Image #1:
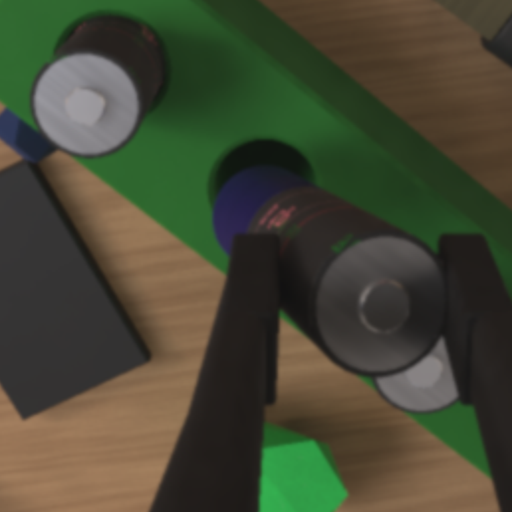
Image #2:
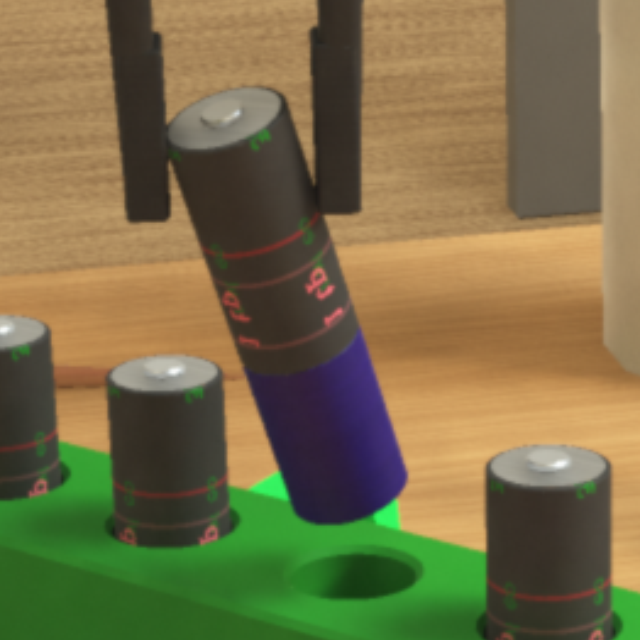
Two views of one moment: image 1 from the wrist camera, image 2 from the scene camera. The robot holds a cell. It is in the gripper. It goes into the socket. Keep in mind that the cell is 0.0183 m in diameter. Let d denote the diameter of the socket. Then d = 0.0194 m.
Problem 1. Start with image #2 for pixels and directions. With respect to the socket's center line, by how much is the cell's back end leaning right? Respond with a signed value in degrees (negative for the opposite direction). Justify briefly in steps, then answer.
Tip at (350, 490)
50 mm back along its center line: (254, 209)
If it were straight, that would be at (339, 170)
The difference has a component of 85.6 px left
At about 6.97 px/mm, that's 85.6 / 6.97 = 12.3 mm
Its back end leans asin(12.3 / 50) = 14° that way, so its tip points right
Final answer: -14

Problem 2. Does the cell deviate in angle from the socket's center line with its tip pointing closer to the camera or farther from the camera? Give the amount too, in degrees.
Farther, 12°
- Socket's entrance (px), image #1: (265, 190)
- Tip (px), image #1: (263, 216)
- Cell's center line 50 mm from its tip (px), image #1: (346, 277)
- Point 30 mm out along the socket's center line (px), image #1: (259, 252)
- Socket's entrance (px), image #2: (353, 571)
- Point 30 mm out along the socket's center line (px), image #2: (347, 386)
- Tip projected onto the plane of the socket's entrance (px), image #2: (352, 570)
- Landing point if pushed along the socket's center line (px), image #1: (265, 191)

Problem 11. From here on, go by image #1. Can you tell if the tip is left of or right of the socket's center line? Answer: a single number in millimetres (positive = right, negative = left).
0.1
